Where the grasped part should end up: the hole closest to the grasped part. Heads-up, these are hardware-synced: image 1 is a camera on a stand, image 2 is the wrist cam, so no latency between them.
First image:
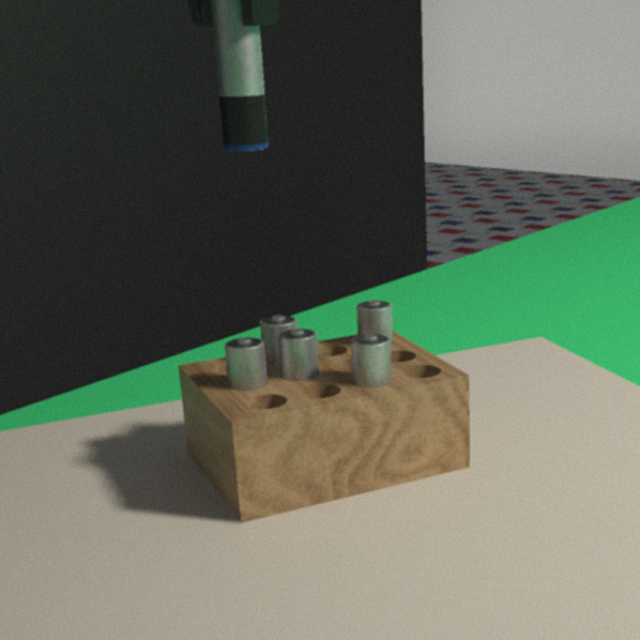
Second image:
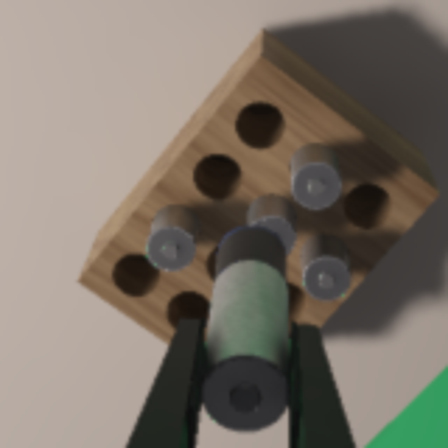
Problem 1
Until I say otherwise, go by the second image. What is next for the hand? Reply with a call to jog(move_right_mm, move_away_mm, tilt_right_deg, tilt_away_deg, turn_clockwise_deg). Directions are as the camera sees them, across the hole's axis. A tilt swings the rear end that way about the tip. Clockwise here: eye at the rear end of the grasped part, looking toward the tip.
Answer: jog(0.0, 0.0, 0, 0, 0)
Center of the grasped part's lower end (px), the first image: (246, 148)
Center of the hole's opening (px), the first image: (266, 401)
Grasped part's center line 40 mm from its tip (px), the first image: (235, 17)
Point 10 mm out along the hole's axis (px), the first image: (264, 374)
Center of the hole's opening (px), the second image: (260, 125)
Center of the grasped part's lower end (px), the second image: (252, 255)
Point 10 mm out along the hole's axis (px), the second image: (259, 136)
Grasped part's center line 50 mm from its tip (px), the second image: (245, 395)
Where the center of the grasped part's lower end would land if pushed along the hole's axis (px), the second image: (260, 125)
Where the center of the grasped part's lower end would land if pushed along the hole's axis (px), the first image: (266, 401)
